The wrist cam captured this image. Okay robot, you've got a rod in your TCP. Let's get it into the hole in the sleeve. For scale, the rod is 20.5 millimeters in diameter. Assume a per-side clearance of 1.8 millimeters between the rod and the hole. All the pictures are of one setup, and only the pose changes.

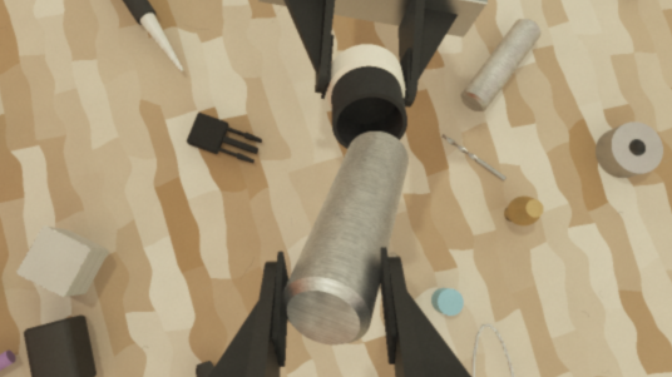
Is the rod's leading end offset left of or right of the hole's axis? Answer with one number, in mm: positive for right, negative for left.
+2
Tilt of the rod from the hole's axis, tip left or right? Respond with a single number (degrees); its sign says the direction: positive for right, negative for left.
+13
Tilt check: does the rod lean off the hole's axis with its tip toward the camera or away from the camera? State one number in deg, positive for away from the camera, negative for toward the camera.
+13
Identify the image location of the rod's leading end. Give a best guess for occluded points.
(378, 156)
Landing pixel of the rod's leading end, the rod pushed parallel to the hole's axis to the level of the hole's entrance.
(373, 121)

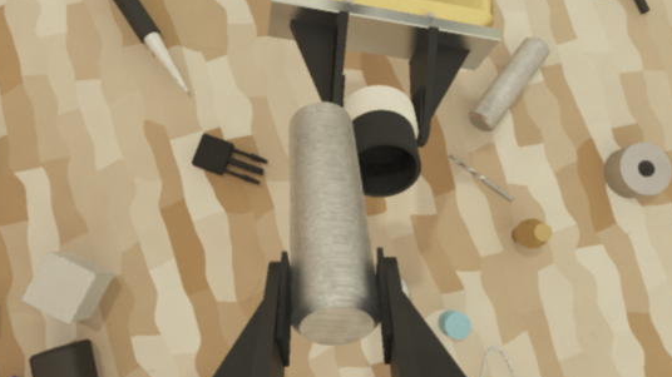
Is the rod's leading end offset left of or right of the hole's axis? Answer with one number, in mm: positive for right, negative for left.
-20
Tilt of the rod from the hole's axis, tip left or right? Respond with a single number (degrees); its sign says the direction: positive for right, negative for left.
-3
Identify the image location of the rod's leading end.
(320, 124)
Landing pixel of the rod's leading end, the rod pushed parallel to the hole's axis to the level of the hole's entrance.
(320, 121)

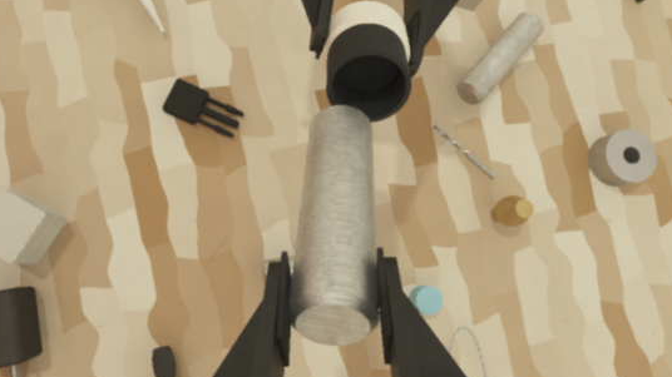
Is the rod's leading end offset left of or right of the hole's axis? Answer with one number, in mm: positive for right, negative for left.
-10
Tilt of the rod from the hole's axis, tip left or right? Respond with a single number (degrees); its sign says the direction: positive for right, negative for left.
+2
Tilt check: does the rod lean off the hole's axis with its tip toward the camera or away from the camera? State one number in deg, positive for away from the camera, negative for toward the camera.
+1
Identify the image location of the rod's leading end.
(340, 128)
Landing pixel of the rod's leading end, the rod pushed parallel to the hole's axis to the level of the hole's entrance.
(340, 114)

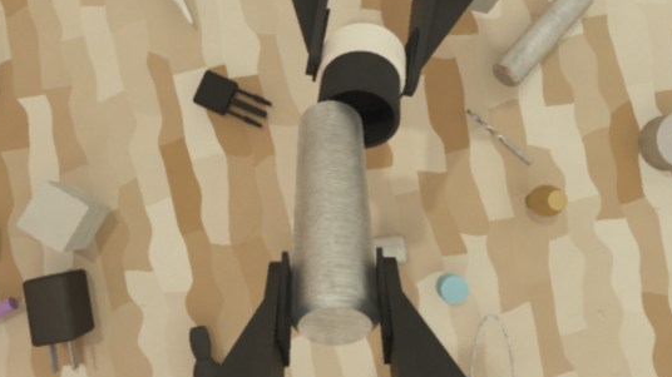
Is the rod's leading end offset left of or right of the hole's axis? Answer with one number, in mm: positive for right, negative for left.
-9
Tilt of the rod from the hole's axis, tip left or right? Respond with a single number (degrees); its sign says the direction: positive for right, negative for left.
-6
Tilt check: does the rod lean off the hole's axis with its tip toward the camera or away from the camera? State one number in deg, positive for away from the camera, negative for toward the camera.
+6
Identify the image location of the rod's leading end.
(329, 123)
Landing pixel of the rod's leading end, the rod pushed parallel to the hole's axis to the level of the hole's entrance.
(330, 120)

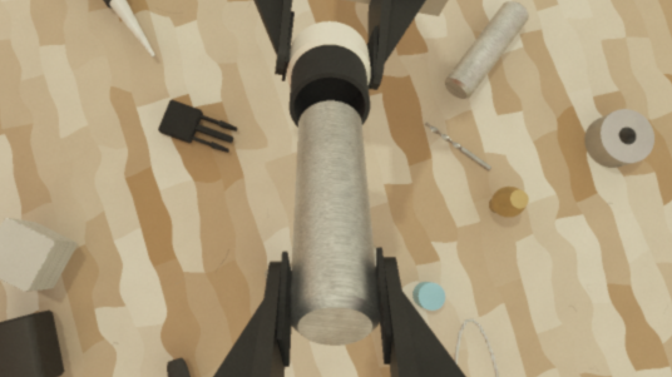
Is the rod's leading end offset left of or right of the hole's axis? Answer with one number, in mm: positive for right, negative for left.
0
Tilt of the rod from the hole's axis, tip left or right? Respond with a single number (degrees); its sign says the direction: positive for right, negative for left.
0
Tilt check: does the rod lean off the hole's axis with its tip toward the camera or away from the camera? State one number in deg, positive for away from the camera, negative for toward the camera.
0
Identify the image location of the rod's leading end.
(329, 123)
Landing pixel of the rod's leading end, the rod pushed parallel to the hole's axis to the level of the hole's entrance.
(329, 108)
